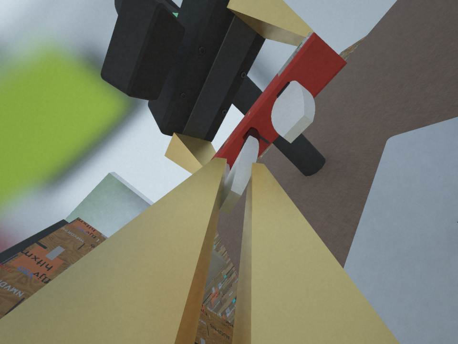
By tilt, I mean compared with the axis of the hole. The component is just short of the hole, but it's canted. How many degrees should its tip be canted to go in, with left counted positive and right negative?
+4°

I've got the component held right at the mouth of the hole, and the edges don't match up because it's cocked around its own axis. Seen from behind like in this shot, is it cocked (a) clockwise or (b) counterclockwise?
b

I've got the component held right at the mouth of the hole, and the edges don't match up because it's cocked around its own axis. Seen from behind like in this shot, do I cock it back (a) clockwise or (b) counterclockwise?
a

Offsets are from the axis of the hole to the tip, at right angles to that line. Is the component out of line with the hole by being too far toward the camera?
Yes

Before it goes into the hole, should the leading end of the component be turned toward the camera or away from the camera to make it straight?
toward
